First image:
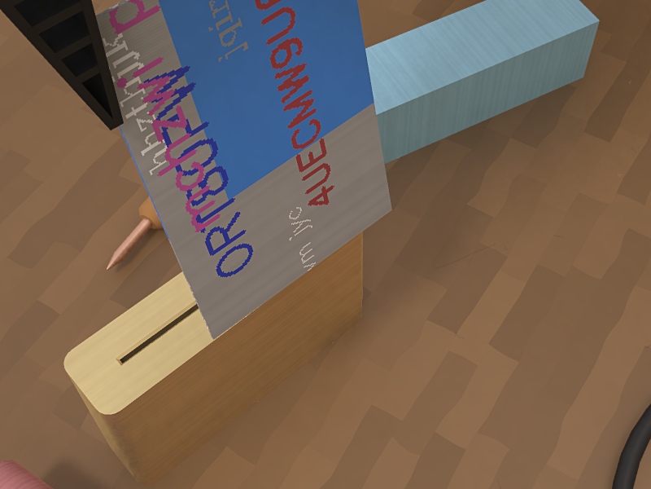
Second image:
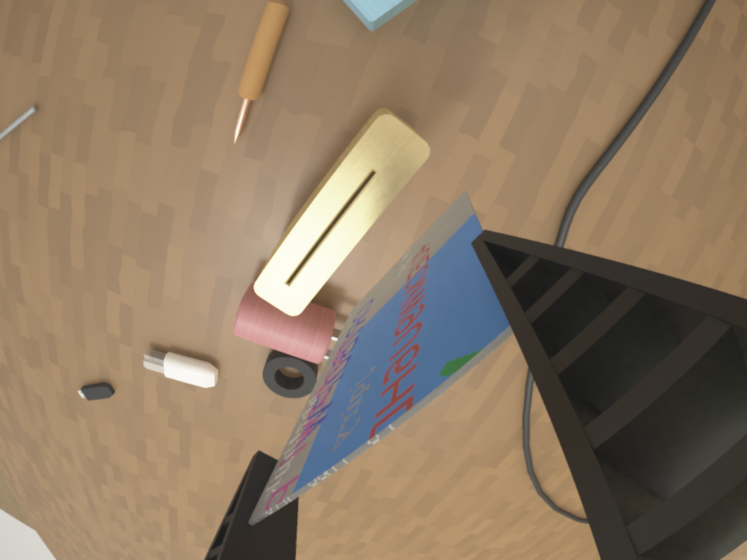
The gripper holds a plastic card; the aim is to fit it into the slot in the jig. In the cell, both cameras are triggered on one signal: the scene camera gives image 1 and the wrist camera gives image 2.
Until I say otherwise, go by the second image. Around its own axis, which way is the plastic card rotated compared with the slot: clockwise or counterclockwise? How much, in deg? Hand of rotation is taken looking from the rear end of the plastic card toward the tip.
2 deg clockwise

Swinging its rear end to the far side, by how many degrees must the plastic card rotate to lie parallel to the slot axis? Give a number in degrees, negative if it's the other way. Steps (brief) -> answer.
If it were straight, the plastic card would be seen about 24° from end-on
It's seen about 18° from end-on
Its rear end leans 24 - 18 = 6° to the near side, so its tip points to the far side
Final answer: +6

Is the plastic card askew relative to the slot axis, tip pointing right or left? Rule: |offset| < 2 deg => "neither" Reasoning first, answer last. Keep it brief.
Tip at (406, 254)
50 mm back along its center line: (384, 329)
If it were straight, that would be at (423, 351)
The difference has a component of 41.1 px left
At about 4.93 px/mm, that's 41.1 / 4.93 = 8.3 mm
Its rear end leans asin(8.3 / 50) = 10° that way, so its tip points right
Final answer: Right

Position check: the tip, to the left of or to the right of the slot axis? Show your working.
Tip at (406, 254), slot at (327, 231)
Gap along the axis ≈ 20.2 mm
Pushed straight in, it lands at (401, 231)
Its miss has a component of 74.2 px right
Scale that way ≈ 2.79 px/mm
Offset = 74.2 / 2.79 = 26.6 mm
Final answer: Right
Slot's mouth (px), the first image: (208, 296)
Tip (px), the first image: (305, 271)
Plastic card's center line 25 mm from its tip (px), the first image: (284, 199)
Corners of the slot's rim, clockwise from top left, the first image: (122, 356), (284, 238), (288, 241), (125, 359)
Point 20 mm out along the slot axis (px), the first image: (197, 254)
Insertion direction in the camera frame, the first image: [0.03, 0.56, 0.83]
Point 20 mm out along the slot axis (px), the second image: (321, 253)
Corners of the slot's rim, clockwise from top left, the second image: (371, 173), (374, 175), (290, 283), (287, 281)
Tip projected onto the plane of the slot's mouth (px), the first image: (308, 313)

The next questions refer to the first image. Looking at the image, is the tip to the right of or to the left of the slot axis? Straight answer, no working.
Right

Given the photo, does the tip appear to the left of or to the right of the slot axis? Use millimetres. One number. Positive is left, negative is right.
-24.5

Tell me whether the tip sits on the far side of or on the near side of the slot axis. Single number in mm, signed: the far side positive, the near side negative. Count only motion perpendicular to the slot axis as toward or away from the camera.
-10.2

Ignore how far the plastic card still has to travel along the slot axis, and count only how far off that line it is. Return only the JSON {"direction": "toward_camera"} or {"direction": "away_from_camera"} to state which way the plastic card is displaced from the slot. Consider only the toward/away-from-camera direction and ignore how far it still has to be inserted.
{"direction": "toward_camera"}
